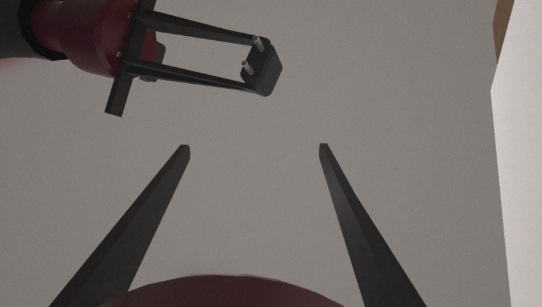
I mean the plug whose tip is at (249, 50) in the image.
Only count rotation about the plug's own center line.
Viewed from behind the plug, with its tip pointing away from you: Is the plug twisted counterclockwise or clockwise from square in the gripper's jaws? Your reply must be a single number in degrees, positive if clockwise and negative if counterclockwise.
-9.2

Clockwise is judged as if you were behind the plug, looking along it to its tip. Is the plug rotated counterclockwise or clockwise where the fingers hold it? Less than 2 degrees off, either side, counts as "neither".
counterclockwise
